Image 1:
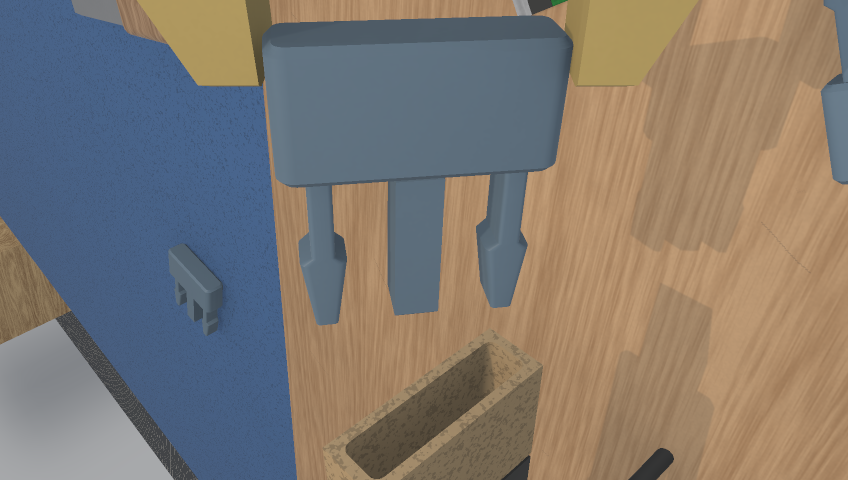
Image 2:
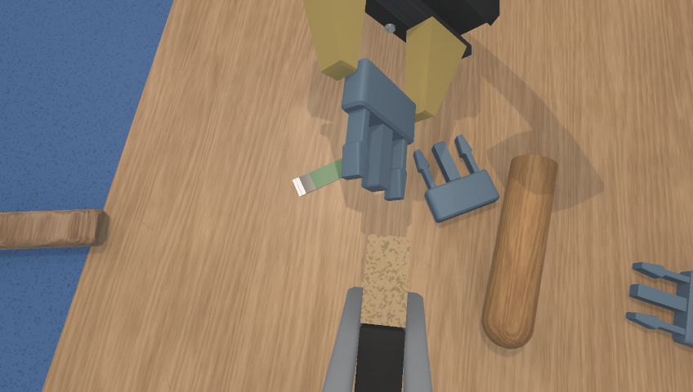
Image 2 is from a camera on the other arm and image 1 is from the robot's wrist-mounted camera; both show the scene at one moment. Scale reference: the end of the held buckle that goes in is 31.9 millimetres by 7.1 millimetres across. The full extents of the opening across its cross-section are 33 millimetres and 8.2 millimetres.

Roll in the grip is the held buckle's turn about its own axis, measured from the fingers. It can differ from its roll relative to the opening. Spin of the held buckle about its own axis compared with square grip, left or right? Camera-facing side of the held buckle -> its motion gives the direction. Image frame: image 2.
Right
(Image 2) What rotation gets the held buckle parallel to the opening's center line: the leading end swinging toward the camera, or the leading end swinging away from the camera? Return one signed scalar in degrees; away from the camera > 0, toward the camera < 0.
3
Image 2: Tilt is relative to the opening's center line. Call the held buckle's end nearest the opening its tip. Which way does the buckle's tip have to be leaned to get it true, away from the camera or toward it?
Away
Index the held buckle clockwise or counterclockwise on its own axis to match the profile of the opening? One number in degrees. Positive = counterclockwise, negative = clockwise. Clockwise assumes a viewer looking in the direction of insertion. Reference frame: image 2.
33
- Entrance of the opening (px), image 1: (439, 404)
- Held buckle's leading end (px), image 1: (412, 300)
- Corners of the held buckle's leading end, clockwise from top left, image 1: (313, 294), (498, 276), (511, 306), (316, 325)
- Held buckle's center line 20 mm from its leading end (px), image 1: (415, 184)
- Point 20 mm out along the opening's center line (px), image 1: (439, 311)
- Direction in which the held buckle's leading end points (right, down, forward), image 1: [-0.03, 0.82, 0.58]
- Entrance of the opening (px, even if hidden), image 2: (388, 242)
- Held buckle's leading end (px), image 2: (374, 189)
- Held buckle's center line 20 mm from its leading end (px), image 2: (379, 136)
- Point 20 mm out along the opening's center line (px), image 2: (393, 184)
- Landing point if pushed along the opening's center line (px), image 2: (370, 241)
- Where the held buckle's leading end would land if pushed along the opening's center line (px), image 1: (414, 381)
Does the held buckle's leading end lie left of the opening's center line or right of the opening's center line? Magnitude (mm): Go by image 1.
Left, 4.0 mm
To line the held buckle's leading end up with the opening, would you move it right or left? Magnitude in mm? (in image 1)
Right, 4.0 mm
